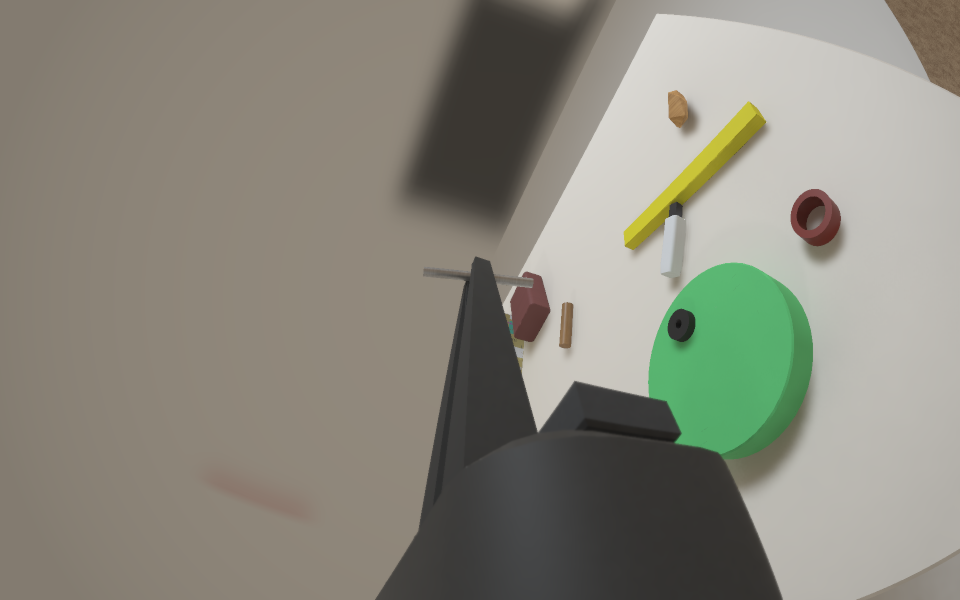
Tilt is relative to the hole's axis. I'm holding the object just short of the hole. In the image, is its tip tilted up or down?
Up

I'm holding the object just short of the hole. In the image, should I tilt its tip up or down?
Down

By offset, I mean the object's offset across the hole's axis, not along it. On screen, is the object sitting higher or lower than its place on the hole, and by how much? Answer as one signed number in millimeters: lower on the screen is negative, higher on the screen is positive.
-3.5 mm

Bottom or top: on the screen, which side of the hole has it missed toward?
bottom

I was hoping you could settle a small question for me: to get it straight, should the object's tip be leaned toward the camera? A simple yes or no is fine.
No
